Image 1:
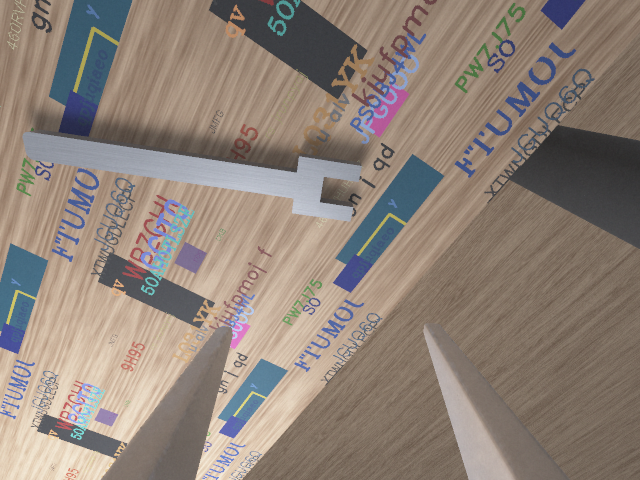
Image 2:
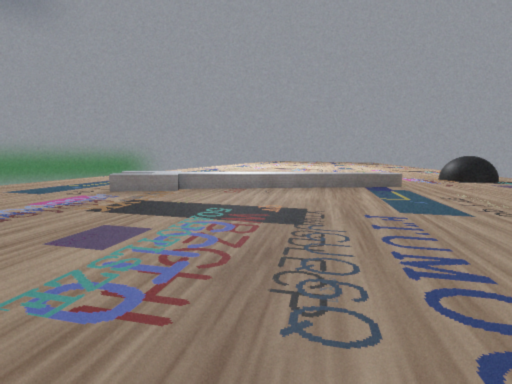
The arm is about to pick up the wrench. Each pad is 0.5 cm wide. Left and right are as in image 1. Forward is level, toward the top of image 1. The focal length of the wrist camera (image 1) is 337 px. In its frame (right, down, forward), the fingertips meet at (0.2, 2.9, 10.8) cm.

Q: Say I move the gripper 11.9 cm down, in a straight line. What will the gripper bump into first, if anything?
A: Nothing

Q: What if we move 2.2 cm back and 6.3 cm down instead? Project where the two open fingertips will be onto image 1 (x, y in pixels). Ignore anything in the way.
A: (266, 283) and (384, 280)

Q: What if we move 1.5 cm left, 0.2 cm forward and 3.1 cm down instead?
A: (213, 275) and (366, 272)
